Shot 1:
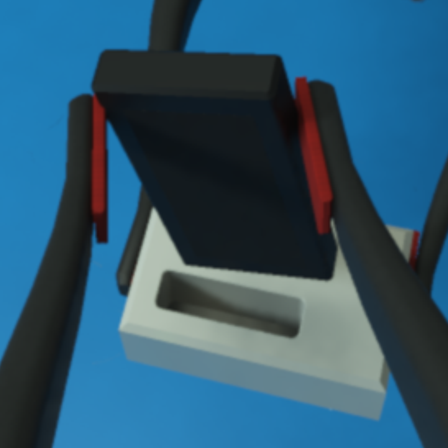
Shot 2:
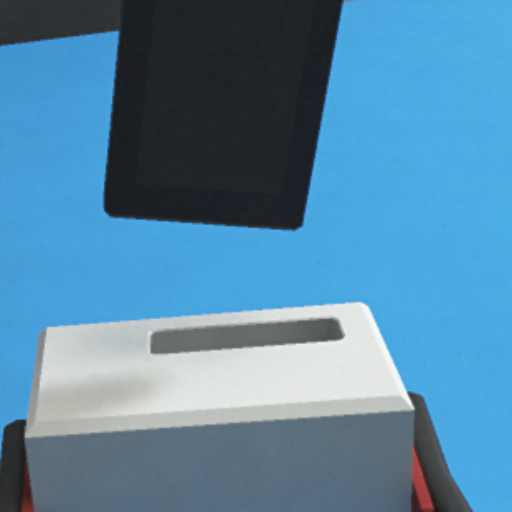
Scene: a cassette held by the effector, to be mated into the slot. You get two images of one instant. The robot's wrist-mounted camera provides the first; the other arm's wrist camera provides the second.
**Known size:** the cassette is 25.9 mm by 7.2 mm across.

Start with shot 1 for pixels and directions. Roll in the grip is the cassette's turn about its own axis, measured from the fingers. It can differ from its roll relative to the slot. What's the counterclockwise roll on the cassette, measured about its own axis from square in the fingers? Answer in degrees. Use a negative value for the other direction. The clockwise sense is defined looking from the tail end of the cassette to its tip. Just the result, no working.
-16
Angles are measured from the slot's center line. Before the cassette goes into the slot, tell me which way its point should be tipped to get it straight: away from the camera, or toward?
Away
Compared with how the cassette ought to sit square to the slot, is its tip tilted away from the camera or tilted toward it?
Toward it
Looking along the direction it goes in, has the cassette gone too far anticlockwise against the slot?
Yes
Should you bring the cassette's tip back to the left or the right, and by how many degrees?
The left, 10°
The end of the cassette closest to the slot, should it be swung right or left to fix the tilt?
It should be swung left.
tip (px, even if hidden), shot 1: (259, 256)
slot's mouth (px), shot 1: (229, 302)
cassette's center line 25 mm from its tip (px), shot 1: (230, 184)
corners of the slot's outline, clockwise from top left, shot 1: (164, 268), (306, 299), (297, 339), (154, 306)
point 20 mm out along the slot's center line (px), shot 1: (226, 259)
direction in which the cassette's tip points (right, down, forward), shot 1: [0.33, 0.54, 0.77]
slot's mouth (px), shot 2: (244, 335)
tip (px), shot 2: (200, 216)
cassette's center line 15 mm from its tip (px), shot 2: (216, 103)
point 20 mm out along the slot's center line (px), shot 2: (238, 198)
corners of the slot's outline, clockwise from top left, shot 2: (148, 331), (336, 316), (344, 339), (150, 354)
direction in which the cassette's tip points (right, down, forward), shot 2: [-0.07, 0.87, 0.49]
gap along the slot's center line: 19 mm
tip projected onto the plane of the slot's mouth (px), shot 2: (207, 345)
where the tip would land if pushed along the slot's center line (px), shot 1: (260, 297)
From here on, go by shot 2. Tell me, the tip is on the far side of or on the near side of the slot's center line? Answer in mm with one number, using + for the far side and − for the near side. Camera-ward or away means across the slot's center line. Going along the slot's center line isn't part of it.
-3
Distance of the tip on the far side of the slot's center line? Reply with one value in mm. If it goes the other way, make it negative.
-3
